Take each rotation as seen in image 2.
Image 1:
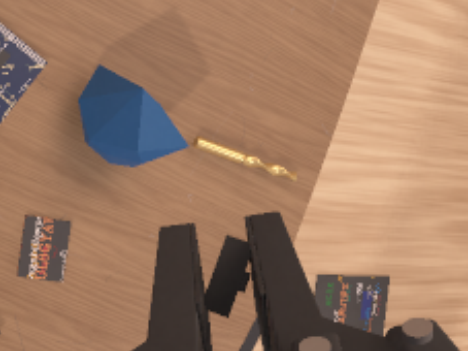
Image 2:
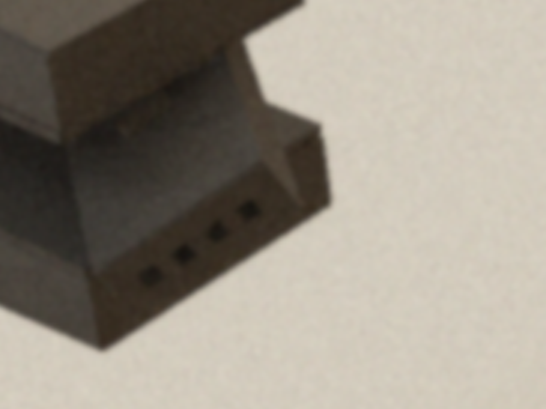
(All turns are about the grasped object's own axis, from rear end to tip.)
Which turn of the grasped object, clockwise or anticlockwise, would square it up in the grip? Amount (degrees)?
clockwise, 27.3°
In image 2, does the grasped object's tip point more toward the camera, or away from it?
toward
